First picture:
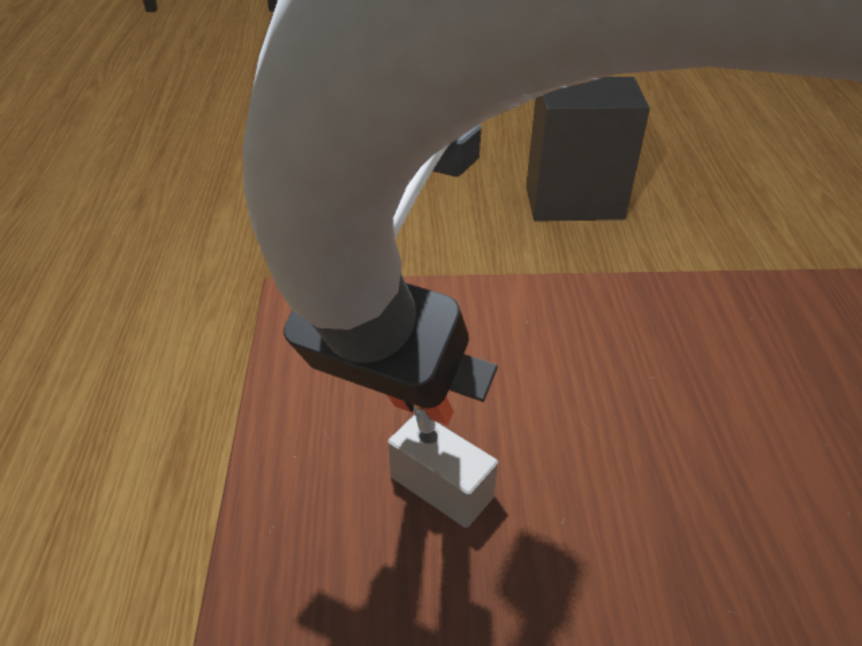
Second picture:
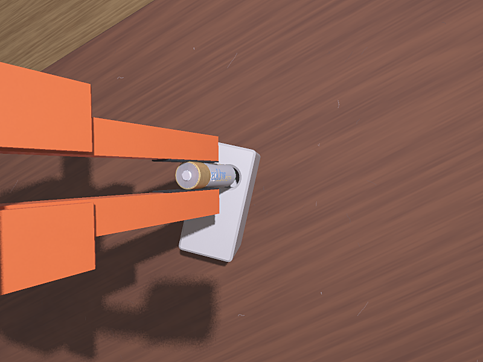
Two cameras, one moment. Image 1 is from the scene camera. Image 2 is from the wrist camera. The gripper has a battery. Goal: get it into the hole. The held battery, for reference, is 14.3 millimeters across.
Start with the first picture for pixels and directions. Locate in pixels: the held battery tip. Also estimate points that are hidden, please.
x=426, y=425

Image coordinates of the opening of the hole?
x=428, y=434

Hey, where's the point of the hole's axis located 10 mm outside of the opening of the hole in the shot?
x=428, y=426

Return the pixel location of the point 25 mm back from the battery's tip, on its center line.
x=423, y=409

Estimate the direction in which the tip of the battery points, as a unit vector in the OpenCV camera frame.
[0.09, 0.58, 0.81]

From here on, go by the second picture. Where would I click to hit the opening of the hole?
x=228, y=177

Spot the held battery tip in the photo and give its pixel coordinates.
x=225, y=175

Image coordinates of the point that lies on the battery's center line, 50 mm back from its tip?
x=187, y=175

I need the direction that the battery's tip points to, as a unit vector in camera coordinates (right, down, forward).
[0.34, -0.02, 0.94]

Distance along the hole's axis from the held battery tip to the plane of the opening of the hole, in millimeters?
11 mm

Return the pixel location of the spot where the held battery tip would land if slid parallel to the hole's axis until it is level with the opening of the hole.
x=228, y=175

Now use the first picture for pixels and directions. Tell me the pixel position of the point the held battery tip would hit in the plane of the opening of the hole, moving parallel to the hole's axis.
x=426, y=434

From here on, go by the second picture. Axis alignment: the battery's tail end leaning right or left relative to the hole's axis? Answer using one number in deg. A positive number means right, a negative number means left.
-13

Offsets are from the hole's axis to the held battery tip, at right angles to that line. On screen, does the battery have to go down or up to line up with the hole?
Down

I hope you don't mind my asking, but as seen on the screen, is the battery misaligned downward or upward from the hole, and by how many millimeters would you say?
Upward, 1 mm

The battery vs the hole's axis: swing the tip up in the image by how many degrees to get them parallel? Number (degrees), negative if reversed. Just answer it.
0

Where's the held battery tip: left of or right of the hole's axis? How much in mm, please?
0 mm
